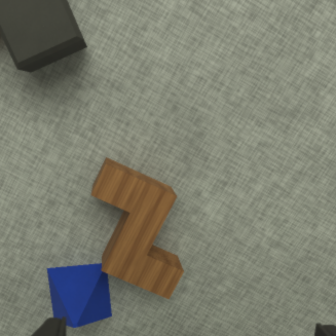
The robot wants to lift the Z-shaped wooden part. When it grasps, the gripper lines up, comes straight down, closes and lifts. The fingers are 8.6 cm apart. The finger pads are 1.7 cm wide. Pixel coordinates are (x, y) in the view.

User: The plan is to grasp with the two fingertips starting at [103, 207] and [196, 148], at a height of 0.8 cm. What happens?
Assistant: It's held firmly, and lifts cleanly.
